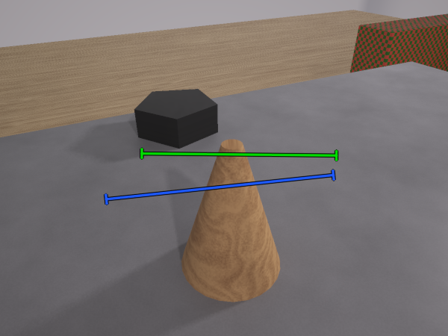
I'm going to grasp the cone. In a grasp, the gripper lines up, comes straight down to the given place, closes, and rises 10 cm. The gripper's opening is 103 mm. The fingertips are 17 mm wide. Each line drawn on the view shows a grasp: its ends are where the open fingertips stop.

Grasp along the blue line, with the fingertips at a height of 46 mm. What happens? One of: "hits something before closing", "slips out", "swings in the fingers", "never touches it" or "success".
success
